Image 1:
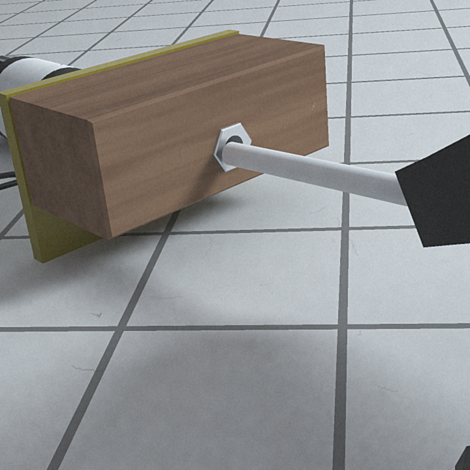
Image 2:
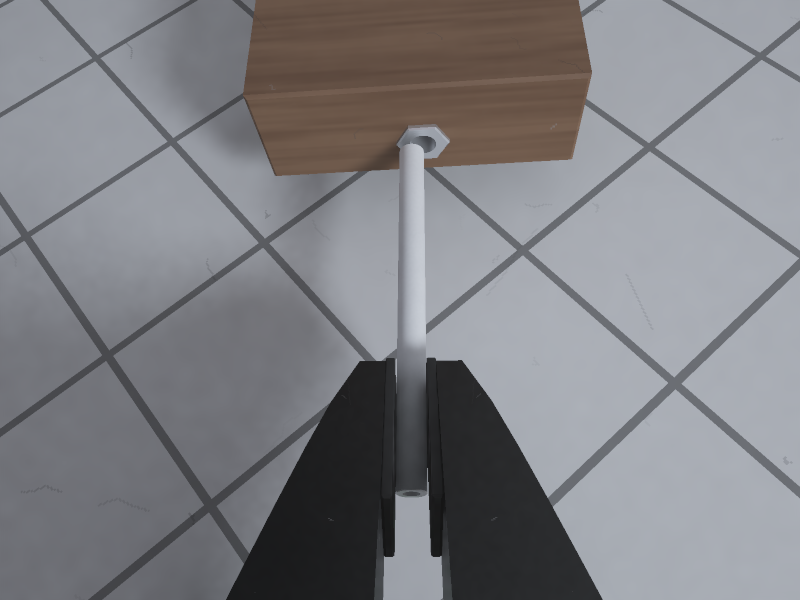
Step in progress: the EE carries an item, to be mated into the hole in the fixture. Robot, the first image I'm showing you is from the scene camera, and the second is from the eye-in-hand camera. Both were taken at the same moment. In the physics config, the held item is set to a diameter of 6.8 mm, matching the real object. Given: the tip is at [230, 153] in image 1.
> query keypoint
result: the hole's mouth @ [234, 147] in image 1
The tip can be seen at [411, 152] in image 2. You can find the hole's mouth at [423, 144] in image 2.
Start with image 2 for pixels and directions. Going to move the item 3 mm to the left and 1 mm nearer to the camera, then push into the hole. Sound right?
No. That move goes the wrong way. Tilt the item's rear end 3.0° further from the camera, pivoting on its tip. Shift the item 3 mm to the right and 1 mm nearer to the camera. Then slide it straight in.
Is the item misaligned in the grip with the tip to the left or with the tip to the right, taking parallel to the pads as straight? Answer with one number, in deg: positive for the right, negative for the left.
+0.6
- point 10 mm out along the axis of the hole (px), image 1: [257, 154]
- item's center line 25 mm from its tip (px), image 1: [291, 166]
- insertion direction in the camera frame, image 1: [-0.68, -0.27, 0.69]
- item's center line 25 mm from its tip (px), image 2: [411, 223]
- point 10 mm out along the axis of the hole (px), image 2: [423, 172]
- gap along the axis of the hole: 2 mm
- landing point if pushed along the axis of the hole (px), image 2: [411, 146]
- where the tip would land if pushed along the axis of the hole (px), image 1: [226, 152]
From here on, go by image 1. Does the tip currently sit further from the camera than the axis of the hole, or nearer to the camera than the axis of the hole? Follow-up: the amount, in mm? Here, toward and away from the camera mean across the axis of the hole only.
3 mm nearer
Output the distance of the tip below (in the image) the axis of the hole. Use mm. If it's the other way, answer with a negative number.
+2
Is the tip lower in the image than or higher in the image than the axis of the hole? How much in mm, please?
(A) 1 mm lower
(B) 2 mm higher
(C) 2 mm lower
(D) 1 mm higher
C
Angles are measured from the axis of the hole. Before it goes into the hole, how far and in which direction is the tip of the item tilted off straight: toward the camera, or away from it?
2.0° away from the camera
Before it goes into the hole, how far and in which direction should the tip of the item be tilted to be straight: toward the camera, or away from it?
2.0° toward the camera
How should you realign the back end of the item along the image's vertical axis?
Tilt it down
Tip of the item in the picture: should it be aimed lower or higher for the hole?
higher
